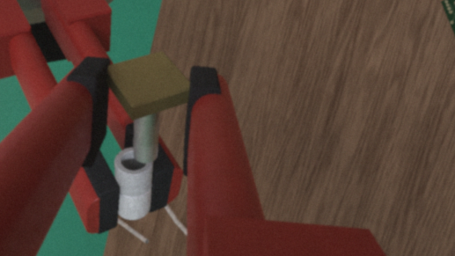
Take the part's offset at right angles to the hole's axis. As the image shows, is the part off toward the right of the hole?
Yes
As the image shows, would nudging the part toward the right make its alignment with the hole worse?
Yes
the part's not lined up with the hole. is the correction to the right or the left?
to the left
